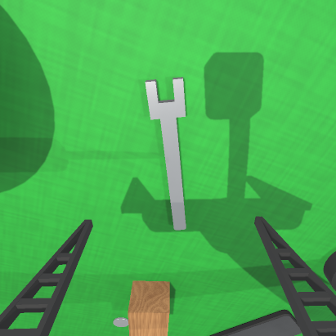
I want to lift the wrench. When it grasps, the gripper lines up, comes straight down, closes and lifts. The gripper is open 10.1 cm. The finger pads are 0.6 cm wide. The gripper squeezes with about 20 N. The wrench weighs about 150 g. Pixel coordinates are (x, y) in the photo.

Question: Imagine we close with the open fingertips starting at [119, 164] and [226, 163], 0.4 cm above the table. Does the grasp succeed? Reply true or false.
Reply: true
